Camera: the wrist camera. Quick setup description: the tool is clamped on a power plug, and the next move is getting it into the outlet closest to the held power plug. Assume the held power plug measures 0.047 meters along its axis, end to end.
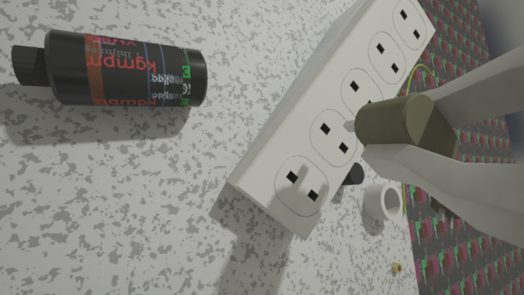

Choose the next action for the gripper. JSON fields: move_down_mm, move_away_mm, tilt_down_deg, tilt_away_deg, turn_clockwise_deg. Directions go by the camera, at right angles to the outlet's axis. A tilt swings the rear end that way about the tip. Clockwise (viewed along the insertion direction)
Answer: {"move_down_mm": -0.3, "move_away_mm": 0.3, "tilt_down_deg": 0, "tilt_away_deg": 0, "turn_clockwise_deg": 0}
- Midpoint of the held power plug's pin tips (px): (356, 137)
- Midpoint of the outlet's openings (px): (334, 138)
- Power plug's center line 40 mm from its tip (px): (418, 135)
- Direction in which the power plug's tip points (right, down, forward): [-0.38, 0.00, 0.92]
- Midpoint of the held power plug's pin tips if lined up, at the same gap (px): (357, 137)
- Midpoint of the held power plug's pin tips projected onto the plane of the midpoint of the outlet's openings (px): (334, 139)
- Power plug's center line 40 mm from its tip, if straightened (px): (418, 134)
